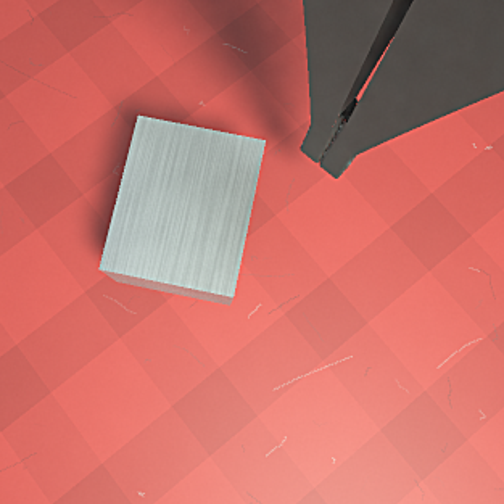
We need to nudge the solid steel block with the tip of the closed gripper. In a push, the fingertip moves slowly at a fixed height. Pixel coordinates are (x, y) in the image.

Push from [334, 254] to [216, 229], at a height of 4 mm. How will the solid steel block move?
It slides along with almost no turn.
